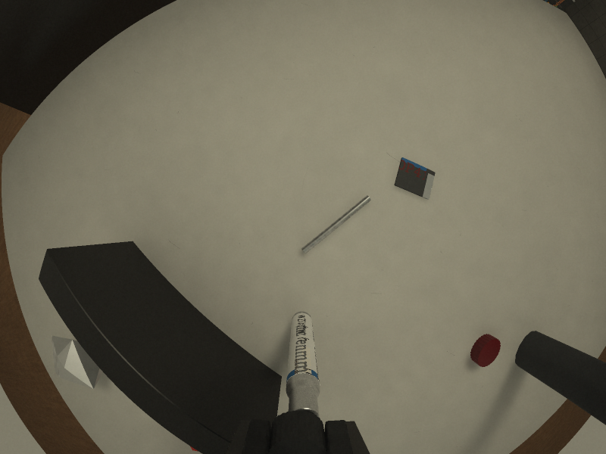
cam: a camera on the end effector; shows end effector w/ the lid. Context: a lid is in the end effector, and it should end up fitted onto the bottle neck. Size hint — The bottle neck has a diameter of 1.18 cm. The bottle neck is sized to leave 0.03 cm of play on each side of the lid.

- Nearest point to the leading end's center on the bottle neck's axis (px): (303, 430)
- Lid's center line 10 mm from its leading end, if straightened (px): (297, 447)
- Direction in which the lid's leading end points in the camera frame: [-0.03, 0.01, 1.00]
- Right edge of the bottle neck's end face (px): (319, 418)
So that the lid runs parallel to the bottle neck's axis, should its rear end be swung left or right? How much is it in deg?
Left, 1.1 degrees
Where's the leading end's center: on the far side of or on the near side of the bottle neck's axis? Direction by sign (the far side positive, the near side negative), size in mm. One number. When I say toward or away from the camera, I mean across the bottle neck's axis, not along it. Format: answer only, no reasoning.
-2
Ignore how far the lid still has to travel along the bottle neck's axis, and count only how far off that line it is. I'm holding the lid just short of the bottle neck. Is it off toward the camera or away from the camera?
It's off toward the camera.
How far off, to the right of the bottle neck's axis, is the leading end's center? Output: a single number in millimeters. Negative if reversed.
-2
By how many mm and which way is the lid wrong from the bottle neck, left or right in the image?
2 mm left
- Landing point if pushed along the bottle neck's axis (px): (297, 415)
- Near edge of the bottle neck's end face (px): (303, 408)
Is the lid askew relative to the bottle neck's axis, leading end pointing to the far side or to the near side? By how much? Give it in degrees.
Far side, 0.8 degrees
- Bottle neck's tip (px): (303, 418)
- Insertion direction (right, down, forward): [-0.01, 0.00, 1.00]
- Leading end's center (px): (297, 427)
